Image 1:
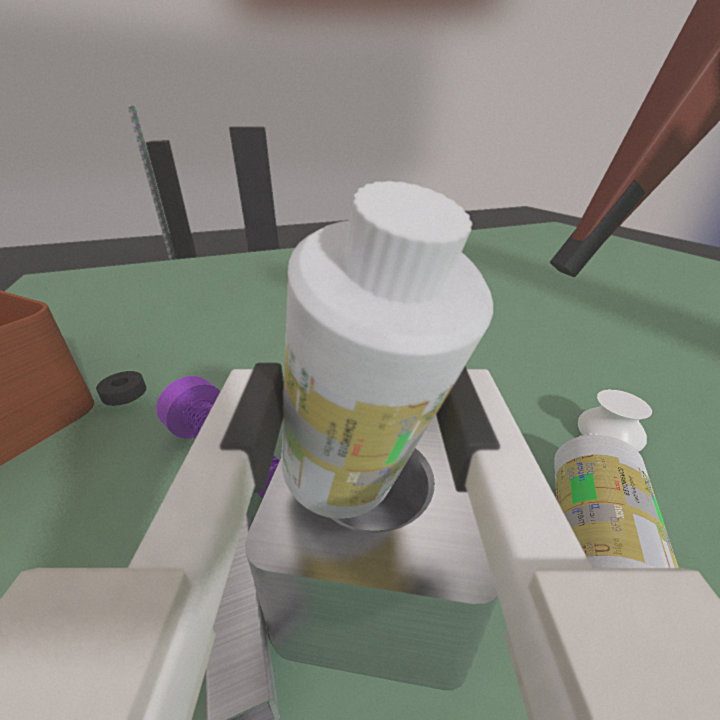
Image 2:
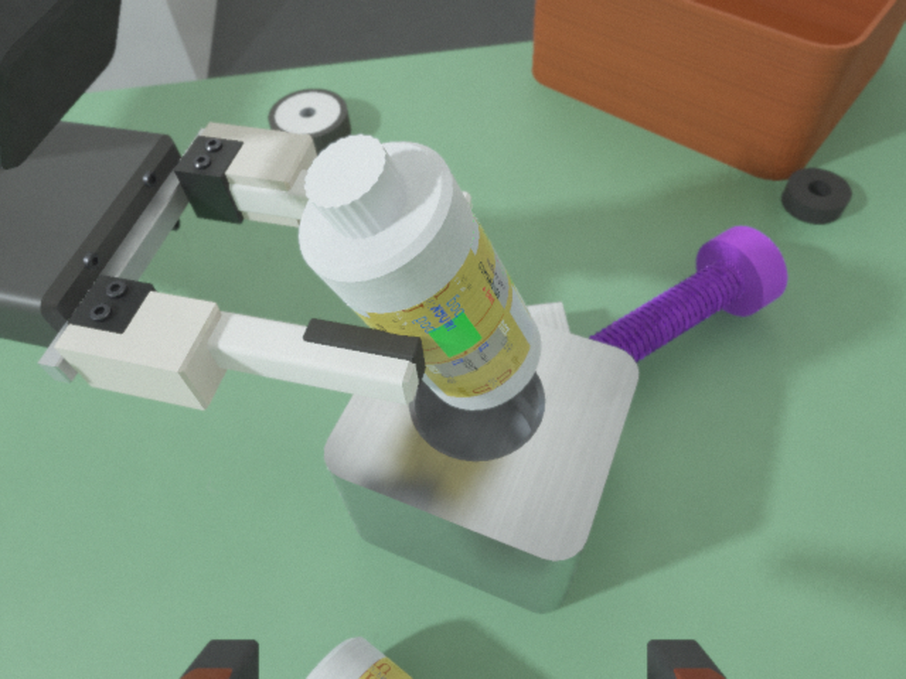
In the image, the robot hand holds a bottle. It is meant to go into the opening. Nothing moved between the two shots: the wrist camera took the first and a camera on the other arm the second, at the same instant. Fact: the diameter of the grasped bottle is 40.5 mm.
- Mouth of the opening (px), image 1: (372, 475)
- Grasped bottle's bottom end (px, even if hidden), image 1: (338, 461)
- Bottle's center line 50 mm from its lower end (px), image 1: (364, 375)
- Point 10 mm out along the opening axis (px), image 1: (373, 456)
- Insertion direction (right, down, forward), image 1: [0.00, 0.85, 0.53]
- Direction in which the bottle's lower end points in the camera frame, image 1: [-0.17, 0.65, 0.74]
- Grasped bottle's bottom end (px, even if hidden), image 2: (483, 355)
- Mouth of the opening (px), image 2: (476, 398)
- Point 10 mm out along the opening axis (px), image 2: (476, 383)
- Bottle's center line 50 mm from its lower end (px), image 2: (424, 277)
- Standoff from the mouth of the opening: 7.7 mm
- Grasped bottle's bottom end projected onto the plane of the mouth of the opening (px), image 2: (483, 367)
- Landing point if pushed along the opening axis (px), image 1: (339, 476)

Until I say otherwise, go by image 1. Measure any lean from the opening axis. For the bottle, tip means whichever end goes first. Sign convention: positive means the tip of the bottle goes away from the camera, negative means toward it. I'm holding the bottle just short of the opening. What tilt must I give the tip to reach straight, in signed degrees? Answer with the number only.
-16.9

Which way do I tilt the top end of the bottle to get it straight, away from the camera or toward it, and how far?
Away from the camera, 16.9 degrees

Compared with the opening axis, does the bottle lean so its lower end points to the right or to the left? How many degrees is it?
Left, 9.8°

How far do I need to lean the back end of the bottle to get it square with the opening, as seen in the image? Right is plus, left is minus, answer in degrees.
-9.8°
